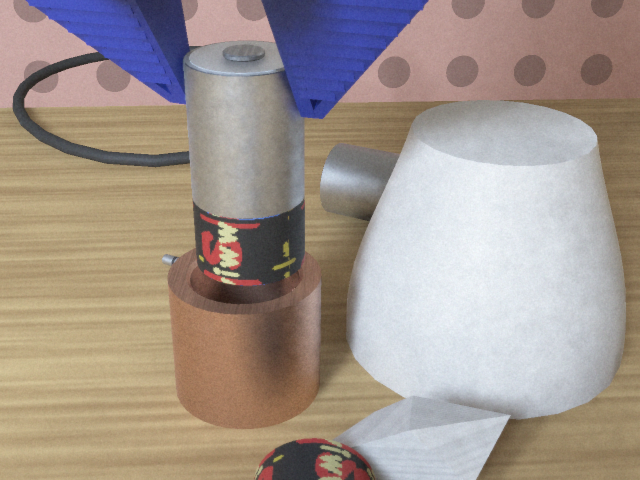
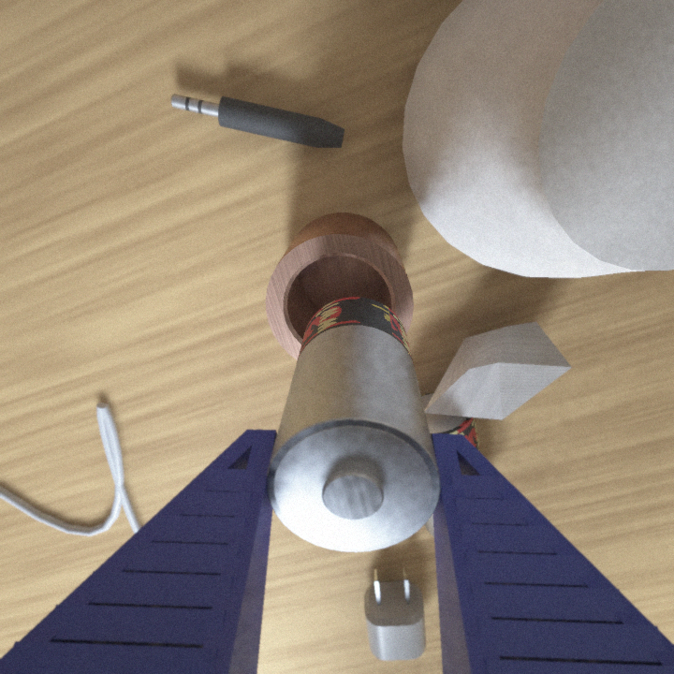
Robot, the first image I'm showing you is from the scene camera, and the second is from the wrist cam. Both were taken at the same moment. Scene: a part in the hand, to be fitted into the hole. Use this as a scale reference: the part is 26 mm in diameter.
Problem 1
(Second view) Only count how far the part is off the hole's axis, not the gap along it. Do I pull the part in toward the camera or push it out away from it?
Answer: Pull it in toward the camera, 6.4 mm.

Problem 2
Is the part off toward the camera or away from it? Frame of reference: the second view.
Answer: away

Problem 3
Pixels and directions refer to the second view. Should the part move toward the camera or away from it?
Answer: toward

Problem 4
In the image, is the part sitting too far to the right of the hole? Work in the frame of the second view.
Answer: Yes

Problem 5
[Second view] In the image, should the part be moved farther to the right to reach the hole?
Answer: No

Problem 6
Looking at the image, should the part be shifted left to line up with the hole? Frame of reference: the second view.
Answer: Yes
